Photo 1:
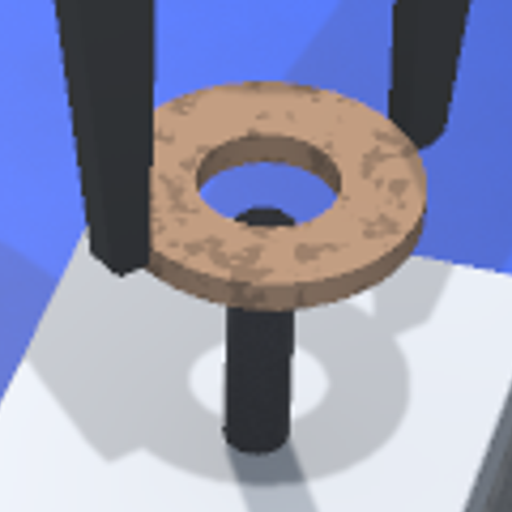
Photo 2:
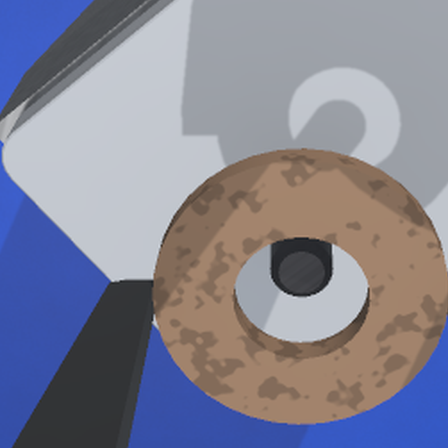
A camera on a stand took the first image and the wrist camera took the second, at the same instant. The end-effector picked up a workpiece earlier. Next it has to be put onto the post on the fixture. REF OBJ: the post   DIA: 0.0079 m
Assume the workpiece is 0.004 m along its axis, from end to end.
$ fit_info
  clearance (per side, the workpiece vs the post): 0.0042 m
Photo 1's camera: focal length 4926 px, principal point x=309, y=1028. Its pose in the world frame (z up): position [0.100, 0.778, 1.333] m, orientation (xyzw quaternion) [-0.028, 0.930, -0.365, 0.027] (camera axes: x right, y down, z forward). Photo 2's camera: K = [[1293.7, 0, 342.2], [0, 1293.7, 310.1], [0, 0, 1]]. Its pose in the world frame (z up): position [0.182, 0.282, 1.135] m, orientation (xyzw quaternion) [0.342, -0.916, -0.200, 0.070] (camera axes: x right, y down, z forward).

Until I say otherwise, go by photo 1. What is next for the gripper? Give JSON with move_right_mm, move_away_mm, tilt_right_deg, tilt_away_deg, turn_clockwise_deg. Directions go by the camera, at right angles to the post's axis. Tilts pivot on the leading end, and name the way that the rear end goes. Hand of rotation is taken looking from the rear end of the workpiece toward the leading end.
{"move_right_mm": -0.3, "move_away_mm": 0.4, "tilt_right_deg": 0, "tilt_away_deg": 1, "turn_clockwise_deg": 0}
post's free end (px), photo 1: x=264, y=222
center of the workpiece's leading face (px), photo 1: x=267, y=209
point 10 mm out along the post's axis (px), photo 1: x=267, y=151
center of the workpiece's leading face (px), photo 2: x=301, y=284
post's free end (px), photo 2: x=301, y=272
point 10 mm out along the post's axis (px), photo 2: x=302, y=309
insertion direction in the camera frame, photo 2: [-0.03, -0.46, 0.89]
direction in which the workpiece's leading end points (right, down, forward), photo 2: [-0.03, -0.47, 0.88]
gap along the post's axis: 2 mm
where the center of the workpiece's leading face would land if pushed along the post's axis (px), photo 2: x=301, y=276
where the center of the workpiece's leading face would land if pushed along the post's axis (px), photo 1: x=266, y=224
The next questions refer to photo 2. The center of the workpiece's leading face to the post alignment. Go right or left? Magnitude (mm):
0 mm
